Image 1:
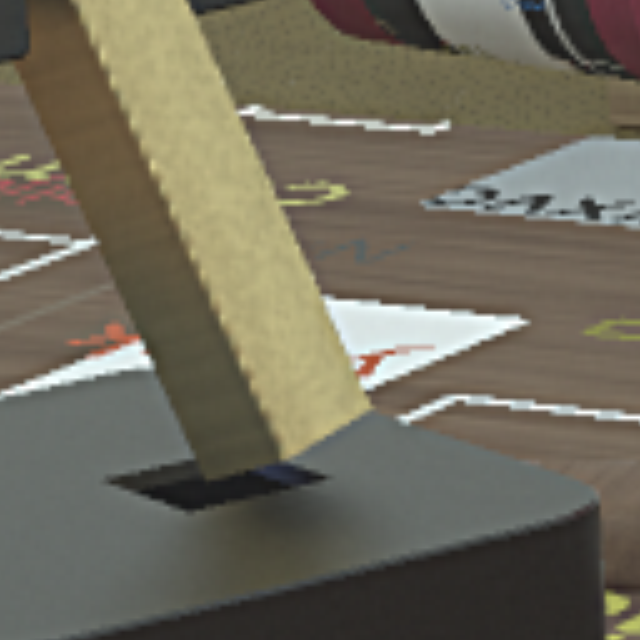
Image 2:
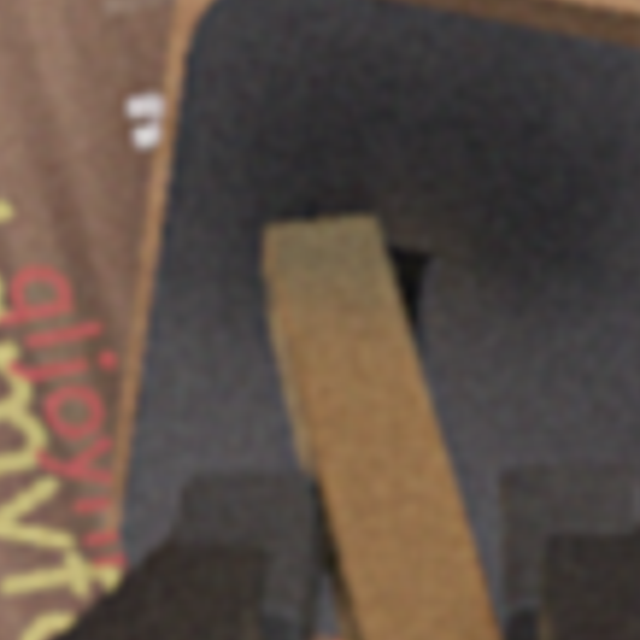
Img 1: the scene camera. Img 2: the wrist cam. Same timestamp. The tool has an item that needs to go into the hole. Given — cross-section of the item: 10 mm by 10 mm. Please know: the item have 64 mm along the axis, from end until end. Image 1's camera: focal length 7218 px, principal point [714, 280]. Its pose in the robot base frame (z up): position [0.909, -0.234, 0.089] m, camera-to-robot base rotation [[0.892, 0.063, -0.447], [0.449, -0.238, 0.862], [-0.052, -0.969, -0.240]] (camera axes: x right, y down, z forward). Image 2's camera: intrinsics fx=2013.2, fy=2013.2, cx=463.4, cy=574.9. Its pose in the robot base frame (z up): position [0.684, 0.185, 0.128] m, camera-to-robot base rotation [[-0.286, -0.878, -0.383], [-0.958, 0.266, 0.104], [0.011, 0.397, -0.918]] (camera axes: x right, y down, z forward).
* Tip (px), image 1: [289, 444]
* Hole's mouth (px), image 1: [216, 479]
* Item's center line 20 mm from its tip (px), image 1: [176, 199]
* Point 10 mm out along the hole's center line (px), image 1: [206, 348]
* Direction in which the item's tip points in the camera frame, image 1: [0.40, 0.90, 0.14]
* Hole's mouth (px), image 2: [362, 308]
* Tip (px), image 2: [320, 269]
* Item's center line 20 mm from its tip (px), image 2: [356, 401]
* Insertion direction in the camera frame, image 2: [-0.01, -0.40, 0.92]
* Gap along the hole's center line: 3 mm
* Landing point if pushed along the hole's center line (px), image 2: [322, 262]
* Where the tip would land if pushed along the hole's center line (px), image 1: [291, 477]
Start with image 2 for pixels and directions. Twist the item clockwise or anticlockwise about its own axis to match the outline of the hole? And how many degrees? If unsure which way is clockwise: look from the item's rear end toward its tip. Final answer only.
13° clockwise
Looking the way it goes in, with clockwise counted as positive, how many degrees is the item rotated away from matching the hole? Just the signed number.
-13
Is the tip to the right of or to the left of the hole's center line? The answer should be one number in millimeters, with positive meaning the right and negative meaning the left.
-4
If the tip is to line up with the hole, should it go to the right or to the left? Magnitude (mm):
4 mm right
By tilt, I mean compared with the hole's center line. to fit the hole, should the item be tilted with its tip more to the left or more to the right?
right
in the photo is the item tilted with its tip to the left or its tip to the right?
left
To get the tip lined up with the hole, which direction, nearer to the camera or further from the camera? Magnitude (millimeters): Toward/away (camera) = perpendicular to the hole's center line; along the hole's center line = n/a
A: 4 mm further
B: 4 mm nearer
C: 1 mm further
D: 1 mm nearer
A
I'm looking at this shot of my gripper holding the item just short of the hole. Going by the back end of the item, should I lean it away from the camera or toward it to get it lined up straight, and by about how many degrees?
Toward the camera, 16°
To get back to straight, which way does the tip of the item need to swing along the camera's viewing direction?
Away from the camera
